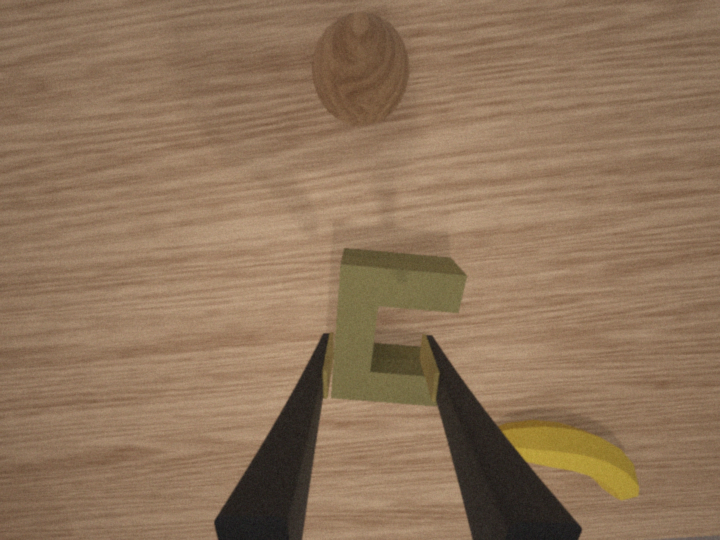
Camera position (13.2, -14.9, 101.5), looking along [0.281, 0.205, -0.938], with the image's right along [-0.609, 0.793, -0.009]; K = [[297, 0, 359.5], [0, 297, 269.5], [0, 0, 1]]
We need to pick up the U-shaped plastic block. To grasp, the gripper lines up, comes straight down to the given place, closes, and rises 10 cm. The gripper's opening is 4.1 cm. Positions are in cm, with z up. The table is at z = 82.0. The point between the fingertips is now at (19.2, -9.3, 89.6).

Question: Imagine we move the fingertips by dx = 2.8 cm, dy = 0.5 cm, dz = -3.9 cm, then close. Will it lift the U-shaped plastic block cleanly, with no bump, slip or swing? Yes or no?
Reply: No

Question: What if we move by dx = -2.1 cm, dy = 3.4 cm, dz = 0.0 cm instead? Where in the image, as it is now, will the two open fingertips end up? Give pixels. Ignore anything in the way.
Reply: (417, 352) and (503, 354)

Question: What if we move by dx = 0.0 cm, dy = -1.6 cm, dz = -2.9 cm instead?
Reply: (314, 298) and (388, 299)

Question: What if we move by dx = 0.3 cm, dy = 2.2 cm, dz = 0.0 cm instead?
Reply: (367, 372) and (450, 374)

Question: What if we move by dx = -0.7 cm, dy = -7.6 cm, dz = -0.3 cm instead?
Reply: (198, 236) and (295, 238)
